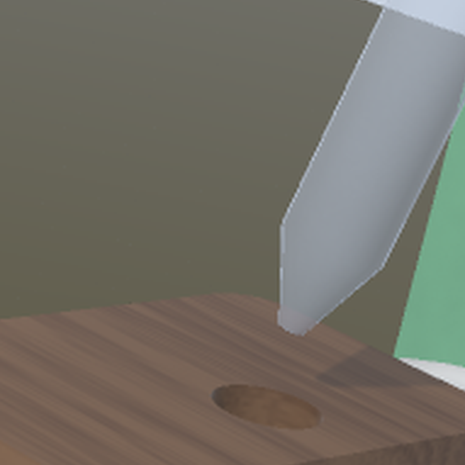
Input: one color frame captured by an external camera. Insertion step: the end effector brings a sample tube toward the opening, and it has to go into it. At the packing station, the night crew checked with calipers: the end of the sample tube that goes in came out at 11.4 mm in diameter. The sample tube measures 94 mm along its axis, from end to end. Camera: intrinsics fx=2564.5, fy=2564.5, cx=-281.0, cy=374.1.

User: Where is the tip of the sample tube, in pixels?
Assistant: (291, 328)
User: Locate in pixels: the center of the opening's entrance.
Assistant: (267, 406)
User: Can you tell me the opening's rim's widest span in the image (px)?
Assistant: 115 px
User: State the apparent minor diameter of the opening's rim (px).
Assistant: 37 px
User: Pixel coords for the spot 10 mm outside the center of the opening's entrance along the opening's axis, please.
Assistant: (288, 319)
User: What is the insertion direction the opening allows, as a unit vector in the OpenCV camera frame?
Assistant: [-0.15, 0.92, 0.36]
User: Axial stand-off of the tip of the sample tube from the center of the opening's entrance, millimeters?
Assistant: 8.1 mm
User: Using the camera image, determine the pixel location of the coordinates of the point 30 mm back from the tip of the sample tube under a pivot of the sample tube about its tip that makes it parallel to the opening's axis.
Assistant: (358, 55)
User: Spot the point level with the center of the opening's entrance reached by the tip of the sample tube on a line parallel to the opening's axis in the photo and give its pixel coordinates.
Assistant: (274, 398)
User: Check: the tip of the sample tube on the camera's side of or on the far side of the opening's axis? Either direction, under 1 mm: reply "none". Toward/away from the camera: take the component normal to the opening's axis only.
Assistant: far side
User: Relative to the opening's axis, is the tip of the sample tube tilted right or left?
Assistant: left
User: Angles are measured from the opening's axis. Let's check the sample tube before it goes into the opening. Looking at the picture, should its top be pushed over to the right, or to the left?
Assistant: Left
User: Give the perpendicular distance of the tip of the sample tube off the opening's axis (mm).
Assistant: 3.2 mm
